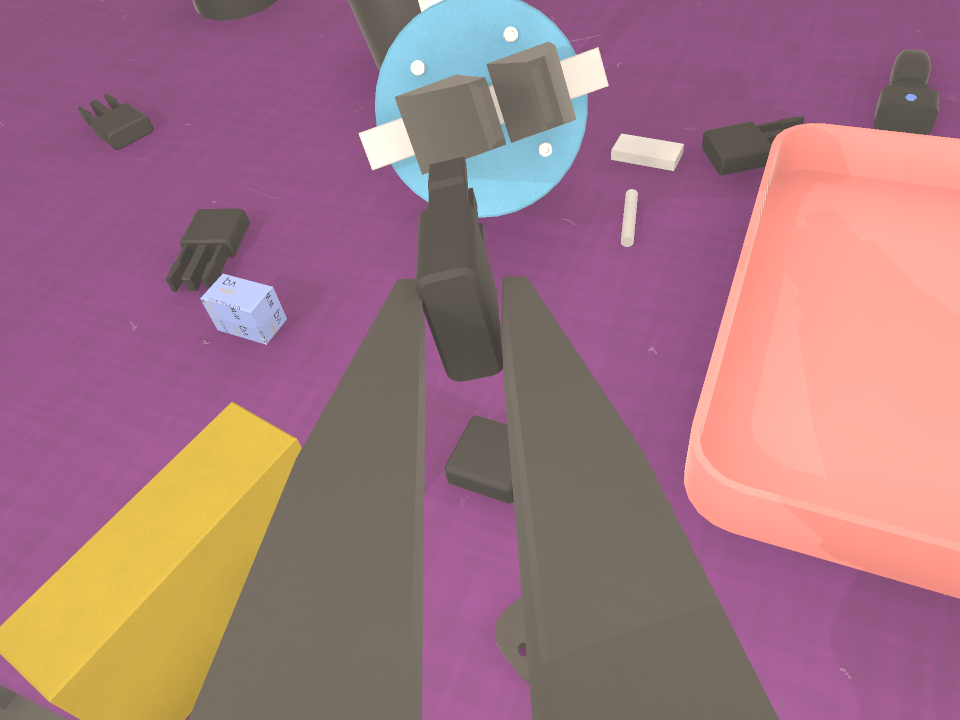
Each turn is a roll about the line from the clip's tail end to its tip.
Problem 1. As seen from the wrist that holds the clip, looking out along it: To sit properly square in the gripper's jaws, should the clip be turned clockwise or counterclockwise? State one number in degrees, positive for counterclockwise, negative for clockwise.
-13.8
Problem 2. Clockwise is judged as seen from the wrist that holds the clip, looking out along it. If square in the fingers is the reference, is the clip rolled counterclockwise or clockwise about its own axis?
Counterclockwise
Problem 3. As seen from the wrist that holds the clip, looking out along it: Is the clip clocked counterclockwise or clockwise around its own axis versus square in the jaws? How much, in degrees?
13.8° counterclockwise
